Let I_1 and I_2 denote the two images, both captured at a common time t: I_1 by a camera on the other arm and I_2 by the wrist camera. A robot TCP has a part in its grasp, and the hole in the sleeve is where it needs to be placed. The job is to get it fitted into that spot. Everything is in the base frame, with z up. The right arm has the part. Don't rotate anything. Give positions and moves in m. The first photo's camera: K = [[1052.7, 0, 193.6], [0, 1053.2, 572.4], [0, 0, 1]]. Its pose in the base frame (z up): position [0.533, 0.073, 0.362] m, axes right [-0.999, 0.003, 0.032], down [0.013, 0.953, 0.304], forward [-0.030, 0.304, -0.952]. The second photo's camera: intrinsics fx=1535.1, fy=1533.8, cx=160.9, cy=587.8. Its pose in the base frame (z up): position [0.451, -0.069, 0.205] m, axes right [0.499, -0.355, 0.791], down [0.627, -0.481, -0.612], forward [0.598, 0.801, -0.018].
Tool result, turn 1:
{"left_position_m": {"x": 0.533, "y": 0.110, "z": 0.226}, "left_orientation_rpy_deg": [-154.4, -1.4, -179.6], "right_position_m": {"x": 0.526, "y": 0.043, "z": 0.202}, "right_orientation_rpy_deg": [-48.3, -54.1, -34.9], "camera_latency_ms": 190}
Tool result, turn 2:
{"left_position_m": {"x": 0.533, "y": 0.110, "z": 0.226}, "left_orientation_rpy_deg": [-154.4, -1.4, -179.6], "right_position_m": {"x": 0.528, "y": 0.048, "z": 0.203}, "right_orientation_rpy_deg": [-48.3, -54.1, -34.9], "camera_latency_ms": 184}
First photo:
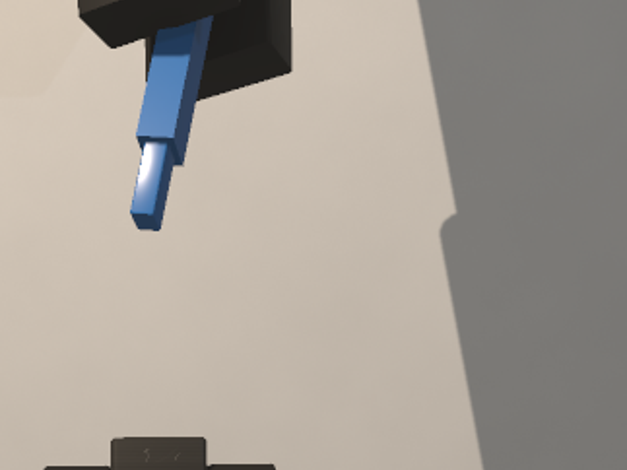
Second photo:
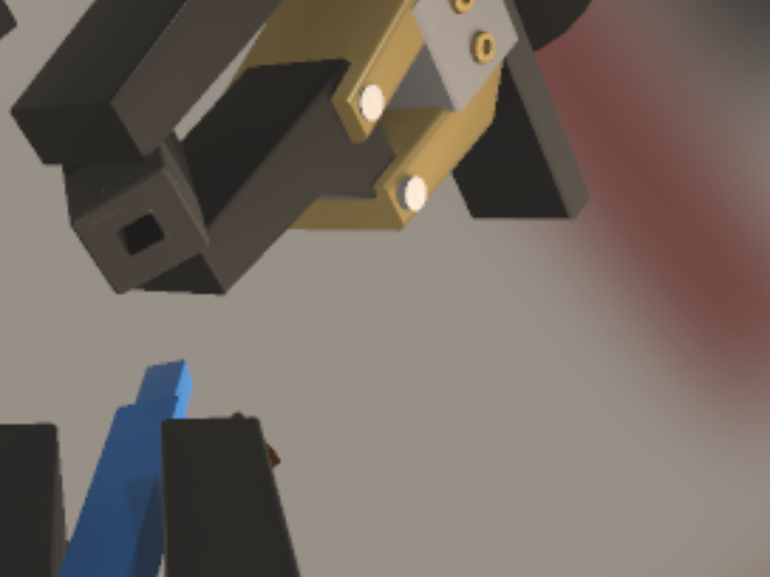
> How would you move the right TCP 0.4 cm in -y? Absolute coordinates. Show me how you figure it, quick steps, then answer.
Now at {"x": 0.528, "y": 0.048, "z": 0.203}
Move by {"x": 0.000, "y": -0.004, "z": 0.000}
x: 0.528 + 0.000 = 0.528
y: 0.048 - 0.004 = 0.044
z: 0.203 + 0.000 = 0.203
Answer: {"x": 0.528, "y": 0.044, "z": 0.203}

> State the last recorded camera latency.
184 ms
